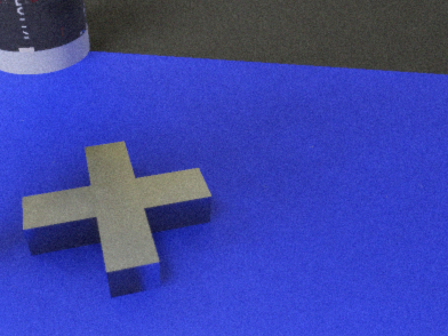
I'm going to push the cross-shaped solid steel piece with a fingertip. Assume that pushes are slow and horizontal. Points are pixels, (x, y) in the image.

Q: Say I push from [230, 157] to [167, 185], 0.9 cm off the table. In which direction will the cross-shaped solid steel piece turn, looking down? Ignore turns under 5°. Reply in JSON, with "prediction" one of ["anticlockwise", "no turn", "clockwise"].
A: {"prediction": "clockwise"}
